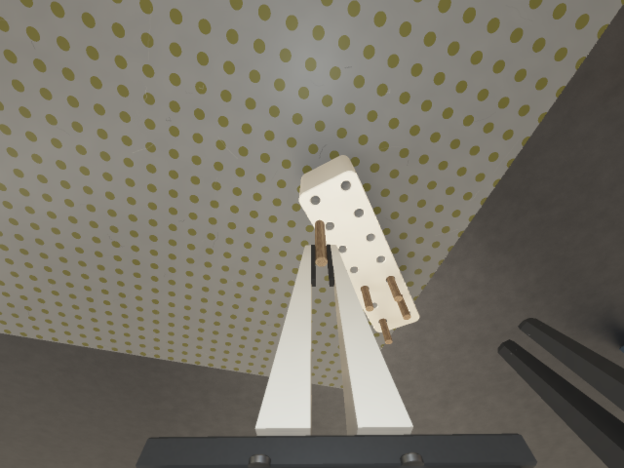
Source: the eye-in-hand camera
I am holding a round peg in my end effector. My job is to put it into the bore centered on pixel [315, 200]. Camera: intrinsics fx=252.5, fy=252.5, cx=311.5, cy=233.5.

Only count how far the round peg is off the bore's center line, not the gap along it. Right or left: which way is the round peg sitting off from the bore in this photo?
right
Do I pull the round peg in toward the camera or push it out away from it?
Pull it in toward the camera, 10 mm.
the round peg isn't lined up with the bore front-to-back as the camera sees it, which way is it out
back, away from the camera
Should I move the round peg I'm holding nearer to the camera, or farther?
I should move it nearer.
